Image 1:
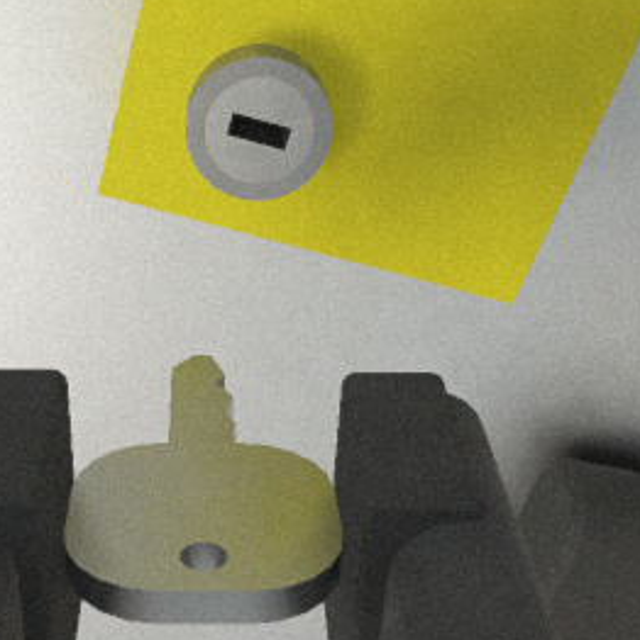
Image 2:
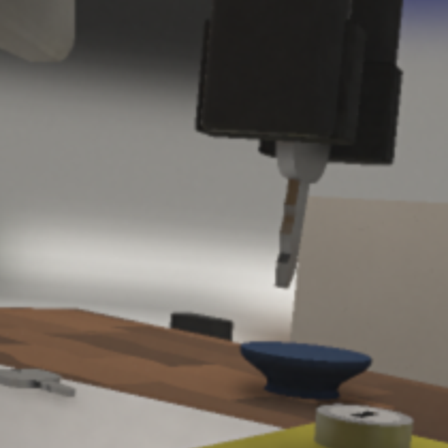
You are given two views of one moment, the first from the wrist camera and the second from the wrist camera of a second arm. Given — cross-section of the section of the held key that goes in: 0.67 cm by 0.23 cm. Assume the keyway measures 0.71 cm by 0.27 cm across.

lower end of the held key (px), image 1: [202, 365]
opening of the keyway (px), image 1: [259, 131]
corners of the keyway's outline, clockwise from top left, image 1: [233, 111], [292, 128], [284, 150], [226, 134]
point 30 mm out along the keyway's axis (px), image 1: [269, 236]
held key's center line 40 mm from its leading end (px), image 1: [203, 579]
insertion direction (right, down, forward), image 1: [0.01, -0.57, 0.82]
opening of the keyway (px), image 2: [364, 414]
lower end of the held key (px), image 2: [281, 287]
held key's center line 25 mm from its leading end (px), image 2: [303, 156]
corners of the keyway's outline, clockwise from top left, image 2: [348, 415], [367, 411], [381, 414], [361, 418]
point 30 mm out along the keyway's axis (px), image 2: [382, 245]
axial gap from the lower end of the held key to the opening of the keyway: 20.2 mm
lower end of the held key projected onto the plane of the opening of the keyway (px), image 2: [271, 393]
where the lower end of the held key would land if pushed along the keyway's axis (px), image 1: [203, 284]

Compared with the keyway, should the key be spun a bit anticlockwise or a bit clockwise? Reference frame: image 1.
clockwise

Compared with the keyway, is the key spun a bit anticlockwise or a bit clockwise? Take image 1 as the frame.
anticlockwise

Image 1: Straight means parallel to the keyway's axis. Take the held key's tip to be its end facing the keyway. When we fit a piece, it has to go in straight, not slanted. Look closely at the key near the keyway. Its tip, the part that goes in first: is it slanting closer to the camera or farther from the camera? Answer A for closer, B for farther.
B

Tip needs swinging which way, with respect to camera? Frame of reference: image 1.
Toward the camera.

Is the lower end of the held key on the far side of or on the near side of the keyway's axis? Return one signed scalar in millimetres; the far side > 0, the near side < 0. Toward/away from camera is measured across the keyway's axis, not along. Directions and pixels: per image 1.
19.4

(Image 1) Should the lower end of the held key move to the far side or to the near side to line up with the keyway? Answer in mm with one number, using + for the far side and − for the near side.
-19.4

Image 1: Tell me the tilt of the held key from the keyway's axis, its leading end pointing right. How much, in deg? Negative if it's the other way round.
-1

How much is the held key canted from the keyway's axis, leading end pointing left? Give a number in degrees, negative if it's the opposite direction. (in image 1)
1

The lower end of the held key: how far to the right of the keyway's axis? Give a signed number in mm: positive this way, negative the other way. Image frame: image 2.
-17.4

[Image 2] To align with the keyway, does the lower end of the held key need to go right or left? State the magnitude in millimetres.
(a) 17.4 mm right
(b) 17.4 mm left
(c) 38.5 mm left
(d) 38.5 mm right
a
